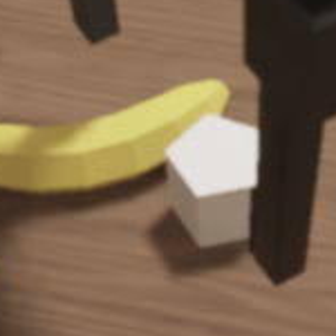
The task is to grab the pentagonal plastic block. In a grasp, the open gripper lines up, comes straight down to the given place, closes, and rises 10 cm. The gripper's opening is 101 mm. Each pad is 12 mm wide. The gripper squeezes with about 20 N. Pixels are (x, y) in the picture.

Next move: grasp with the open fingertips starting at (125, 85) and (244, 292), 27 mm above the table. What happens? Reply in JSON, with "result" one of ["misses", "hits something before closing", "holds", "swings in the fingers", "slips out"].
{"result": "holds"}
